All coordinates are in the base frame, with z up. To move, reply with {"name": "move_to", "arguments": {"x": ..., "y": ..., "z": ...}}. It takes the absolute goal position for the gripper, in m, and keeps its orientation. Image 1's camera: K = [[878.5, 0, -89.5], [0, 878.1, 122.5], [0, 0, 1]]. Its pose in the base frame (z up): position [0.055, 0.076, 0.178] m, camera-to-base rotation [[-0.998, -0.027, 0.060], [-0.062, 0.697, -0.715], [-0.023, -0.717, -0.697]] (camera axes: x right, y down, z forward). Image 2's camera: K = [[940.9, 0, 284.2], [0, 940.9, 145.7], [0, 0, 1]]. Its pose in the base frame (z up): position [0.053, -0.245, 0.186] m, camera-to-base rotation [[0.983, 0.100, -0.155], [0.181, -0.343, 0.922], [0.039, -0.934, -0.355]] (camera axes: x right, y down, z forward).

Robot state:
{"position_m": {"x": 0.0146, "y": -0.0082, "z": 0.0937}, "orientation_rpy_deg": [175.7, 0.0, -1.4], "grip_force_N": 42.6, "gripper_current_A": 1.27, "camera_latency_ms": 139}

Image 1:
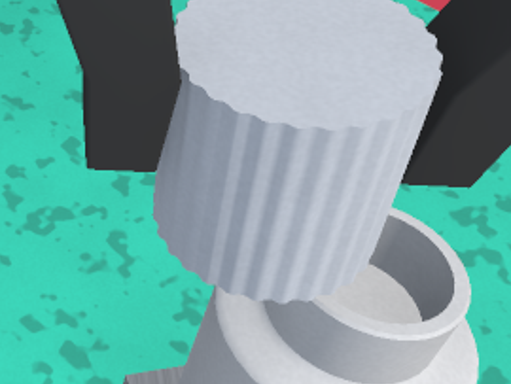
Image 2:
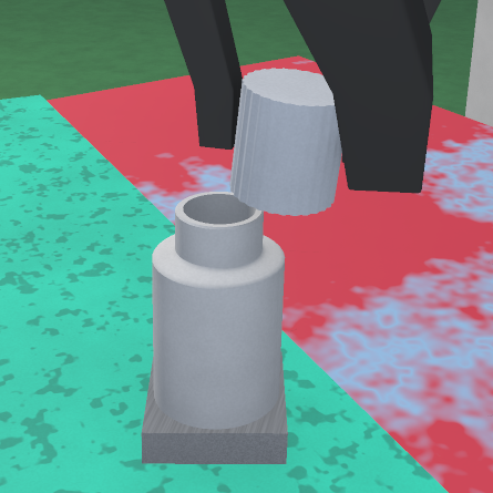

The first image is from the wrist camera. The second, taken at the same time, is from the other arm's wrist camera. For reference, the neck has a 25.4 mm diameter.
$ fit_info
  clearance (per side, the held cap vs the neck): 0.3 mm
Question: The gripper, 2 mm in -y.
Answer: {"name": "move_to", "arguments": {"x": 0.0146, "y": -0.0102, "z": 0.0937}}
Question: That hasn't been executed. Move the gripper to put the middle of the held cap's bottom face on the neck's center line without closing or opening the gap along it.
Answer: {"name": "move_to", "arguments": {"x": -0.0036, "y": -0.0069, "z": 0.0937}}
